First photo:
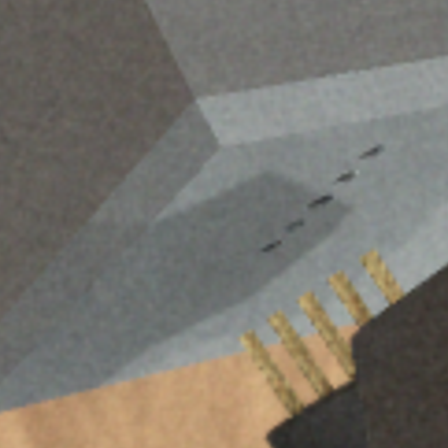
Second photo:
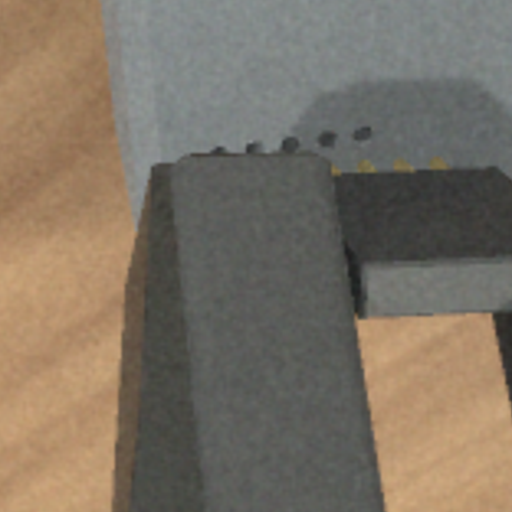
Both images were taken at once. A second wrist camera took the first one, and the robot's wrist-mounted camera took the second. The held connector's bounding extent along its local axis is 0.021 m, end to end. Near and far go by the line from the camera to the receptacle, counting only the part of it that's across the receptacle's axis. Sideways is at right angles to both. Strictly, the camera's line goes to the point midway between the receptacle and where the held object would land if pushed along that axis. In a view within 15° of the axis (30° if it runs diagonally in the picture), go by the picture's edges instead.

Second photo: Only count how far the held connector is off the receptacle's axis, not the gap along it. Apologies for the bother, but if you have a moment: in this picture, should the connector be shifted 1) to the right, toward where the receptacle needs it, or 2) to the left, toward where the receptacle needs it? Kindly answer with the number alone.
2
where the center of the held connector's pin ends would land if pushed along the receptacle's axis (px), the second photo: x=352, y=138
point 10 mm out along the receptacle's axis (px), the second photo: x=320, y=230
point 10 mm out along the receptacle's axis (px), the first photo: x=399, y=359
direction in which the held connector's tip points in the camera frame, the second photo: [-0.07, -0.37, 0.93]
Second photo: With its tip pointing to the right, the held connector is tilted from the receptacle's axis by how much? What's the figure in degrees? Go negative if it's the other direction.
-9
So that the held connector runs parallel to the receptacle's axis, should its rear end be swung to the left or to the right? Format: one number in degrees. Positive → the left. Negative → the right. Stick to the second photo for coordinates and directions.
9
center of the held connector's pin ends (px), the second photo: x=363, y=166
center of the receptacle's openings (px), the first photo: x=319, y=203
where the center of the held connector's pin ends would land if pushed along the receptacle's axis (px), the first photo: x=276, y=242
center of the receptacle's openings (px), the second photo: x=291, y=145
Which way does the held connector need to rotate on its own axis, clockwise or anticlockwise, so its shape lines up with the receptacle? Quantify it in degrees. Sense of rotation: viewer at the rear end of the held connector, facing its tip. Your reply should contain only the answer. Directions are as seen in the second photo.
anticlockwise, 9 degrees
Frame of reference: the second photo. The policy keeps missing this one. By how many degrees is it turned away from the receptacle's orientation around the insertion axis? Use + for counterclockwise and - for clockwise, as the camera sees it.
-9°
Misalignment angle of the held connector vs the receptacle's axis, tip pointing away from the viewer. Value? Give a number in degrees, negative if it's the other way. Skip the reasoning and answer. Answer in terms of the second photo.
13
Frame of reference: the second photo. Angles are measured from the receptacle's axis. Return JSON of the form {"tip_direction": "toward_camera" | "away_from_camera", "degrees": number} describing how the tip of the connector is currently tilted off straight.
{"tip_direction": "away_from_camera", "degrees": 13}
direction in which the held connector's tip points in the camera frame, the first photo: [-0.54, -0.84, 0.07]
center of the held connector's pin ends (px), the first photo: x=303, y=294
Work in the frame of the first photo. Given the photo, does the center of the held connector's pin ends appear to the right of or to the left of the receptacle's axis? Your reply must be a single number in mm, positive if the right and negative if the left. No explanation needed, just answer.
-3.0
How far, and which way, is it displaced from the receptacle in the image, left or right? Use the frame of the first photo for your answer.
3.0 mm left
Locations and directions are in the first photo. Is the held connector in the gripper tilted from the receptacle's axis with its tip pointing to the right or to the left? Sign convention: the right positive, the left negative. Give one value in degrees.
-7
